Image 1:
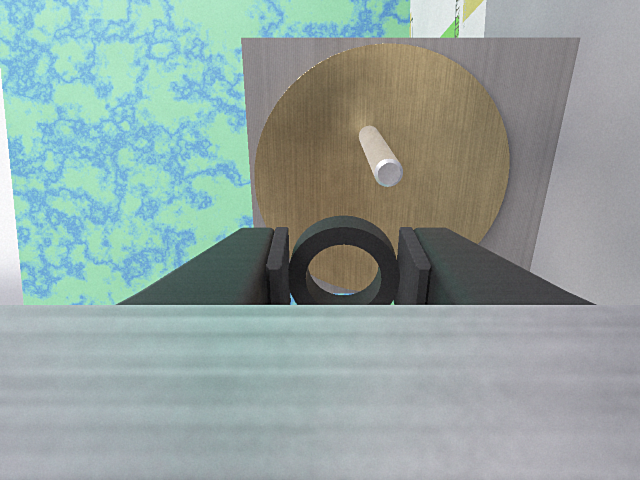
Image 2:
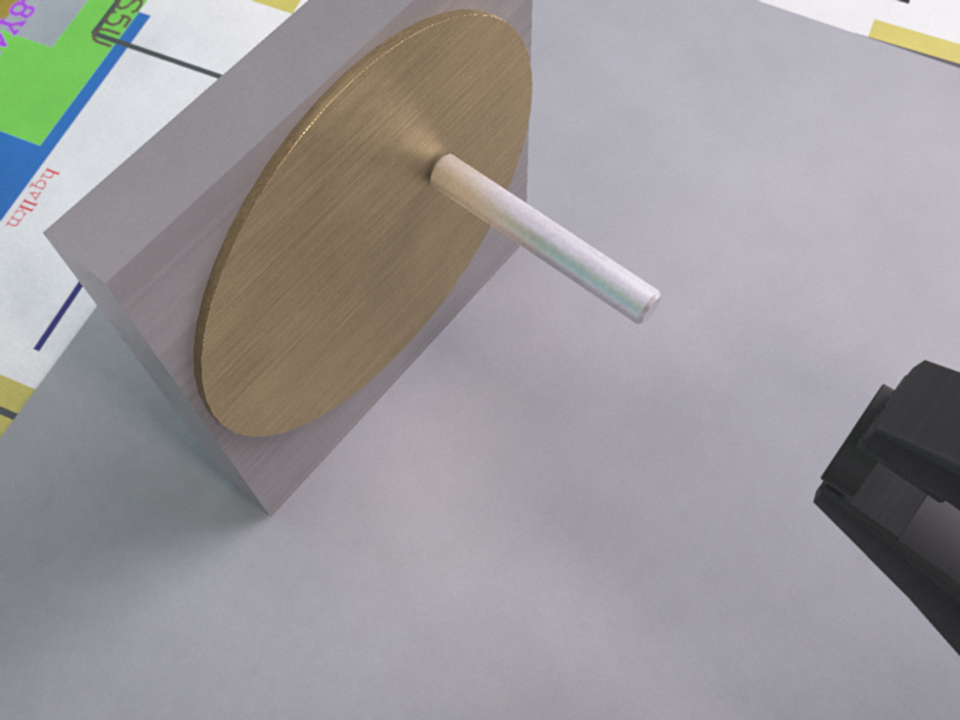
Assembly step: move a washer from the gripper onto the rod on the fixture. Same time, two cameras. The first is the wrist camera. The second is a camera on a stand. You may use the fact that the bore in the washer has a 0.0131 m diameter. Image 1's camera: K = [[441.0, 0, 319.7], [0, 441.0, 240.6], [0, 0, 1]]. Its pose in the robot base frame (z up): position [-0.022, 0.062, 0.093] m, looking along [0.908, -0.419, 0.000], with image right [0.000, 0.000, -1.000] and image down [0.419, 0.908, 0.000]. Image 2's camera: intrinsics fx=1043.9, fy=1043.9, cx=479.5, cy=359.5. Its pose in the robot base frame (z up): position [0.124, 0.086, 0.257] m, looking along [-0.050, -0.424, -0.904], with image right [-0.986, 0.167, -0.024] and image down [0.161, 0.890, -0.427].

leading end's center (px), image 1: [343, 264]
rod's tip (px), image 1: [389, 173]
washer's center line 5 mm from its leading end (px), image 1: [343, 276]
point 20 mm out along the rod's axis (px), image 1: [401, 197]
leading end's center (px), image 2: [850, 431]
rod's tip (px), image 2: [651, 310]
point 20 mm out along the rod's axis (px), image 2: [737, 367]
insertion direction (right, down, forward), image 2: [-0.78, -0.56, 0.29]
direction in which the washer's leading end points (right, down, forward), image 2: [-0.79, -0.53, 0.32]
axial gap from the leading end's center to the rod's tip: 43.1 mm
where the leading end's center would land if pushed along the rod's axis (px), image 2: [644, 293]
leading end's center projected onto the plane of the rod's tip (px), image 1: [335, 193]
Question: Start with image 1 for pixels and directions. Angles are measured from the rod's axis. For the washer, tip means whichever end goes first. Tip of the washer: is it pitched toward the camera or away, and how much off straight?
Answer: Away, 2.2°
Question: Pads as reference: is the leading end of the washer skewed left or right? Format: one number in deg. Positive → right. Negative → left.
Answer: 2.5
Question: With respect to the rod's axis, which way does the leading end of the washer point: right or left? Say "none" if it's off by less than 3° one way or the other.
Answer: none
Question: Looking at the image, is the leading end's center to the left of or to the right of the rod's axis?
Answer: left
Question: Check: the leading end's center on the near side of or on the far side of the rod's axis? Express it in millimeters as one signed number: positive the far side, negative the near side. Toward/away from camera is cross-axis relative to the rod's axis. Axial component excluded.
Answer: 0.7
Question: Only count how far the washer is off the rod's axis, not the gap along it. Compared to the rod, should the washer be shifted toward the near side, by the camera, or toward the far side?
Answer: Toward the near side, 0.7 mm.
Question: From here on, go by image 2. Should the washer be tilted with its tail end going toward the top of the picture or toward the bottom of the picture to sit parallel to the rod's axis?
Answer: down
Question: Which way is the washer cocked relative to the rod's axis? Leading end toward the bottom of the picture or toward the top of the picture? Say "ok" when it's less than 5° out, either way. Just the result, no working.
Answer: ok
